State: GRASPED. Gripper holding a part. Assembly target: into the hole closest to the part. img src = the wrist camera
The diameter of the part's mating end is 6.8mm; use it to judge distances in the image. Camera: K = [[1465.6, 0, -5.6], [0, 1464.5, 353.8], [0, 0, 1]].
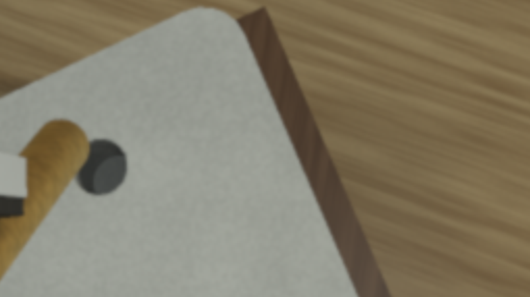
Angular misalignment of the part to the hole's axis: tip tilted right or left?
Right
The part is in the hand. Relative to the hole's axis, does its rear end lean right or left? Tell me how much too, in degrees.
5° left
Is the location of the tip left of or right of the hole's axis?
Left
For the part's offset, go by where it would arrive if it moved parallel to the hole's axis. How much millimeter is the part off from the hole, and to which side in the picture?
0.8 mm to the left
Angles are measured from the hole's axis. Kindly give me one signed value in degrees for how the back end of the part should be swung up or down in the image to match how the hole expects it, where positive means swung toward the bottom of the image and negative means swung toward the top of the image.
-26°
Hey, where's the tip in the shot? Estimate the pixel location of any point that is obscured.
[62, 145]
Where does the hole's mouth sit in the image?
[98, 166]
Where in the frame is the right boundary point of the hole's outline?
[126, 165]
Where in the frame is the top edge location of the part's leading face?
[58, 118]
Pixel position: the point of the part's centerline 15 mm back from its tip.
[29, 188]
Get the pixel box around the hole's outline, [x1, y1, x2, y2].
[71, 138, 126, 194]
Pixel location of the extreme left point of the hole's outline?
[71, 167]
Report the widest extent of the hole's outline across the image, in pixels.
57
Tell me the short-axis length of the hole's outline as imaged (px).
55
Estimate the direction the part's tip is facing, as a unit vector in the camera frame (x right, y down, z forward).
[0.29, -0.45, 0.85]
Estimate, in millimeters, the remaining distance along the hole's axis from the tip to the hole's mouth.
Hard to tell when looking along the axis: probably 16 to 37 mm. A look from the side would help.
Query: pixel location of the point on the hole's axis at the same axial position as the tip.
[68, 144]
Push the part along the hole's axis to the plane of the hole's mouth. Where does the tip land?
[93, 167]
